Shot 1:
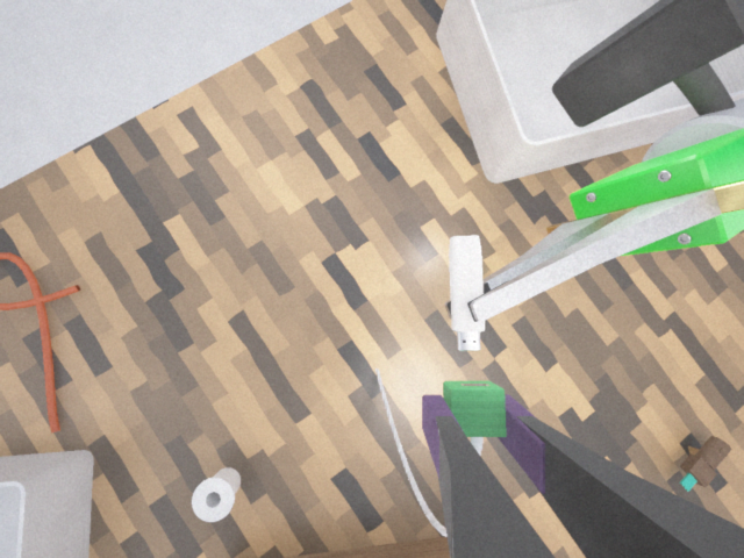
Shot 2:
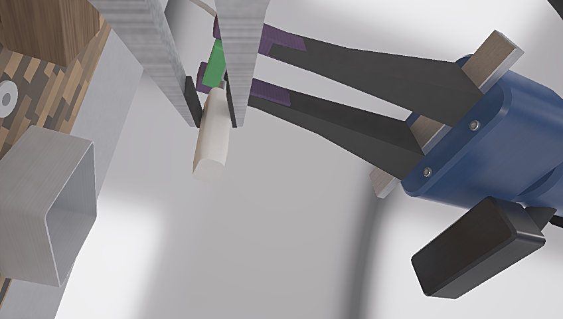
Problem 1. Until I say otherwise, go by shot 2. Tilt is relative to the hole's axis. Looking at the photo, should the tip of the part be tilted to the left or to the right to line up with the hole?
To the right.
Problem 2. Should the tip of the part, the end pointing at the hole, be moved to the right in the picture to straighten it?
Yes
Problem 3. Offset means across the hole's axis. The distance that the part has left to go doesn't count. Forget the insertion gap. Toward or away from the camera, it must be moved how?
Toward the camera
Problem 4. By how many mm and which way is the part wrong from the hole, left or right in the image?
2 mm left
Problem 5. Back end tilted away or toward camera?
away
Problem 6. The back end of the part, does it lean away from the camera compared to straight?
Yes
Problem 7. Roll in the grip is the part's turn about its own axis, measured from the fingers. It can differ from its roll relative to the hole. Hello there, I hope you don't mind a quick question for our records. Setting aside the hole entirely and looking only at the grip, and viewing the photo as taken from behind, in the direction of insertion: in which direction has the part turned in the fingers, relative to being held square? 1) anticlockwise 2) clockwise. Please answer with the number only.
2
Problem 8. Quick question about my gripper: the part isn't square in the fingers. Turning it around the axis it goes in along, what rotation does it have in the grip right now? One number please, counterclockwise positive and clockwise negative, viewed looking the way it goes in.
-26°
